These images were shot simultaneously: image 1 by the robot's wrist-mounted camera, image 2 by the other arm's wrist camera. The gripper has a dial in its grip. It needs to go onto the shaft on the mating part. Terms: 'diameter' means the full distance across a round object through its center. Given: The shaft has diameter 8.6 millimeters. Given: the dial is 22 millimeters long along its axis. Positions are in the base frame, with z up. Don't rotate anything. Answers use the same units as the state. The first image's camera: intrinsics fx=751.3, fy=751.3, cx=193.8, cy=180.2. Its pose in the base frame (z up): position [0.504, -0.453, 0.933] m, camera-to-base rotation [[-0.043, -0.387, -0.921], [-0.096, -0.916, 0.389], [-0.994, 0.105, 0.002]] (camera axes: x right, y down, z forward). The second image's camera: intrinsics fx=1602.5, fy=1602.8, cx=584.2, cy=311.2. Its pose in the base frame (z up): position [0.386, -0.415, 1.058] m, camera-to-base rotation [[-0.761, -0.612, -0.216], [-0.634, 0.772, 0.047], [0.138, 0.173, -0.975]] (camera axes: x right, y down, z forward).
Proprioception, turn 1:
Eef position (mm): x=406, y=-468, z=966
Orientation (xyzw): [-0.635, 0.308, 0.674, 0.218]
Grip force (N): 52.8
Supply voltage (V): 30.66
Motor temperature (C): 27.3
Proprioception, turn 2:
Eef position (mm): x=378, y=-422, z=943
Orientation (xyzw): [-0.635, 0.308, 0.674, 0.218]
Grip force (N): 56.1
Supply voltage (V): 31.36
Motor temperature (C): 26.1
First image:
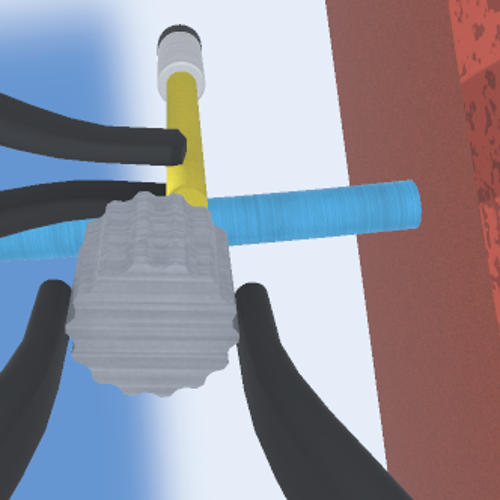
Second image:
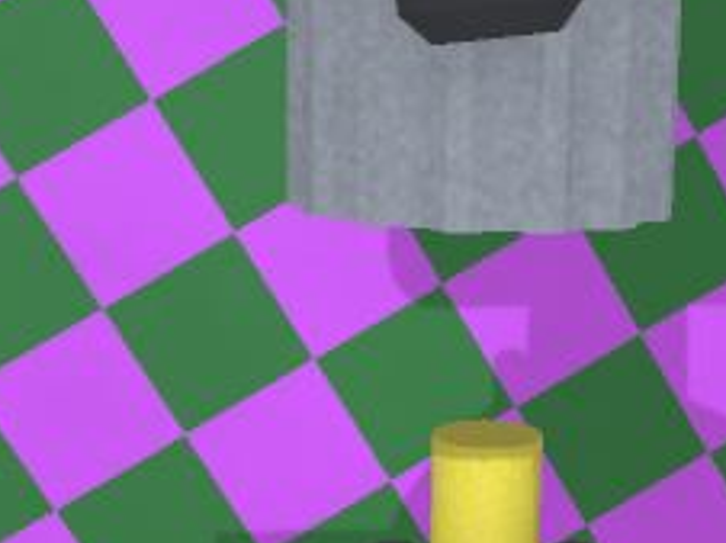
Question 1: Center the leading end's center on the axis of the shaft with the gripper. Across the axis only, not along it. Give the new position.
x=377, y=-423, z=937

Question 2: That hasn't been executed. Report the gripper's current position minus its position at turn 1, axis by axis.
x=-28, y=46, z=-23
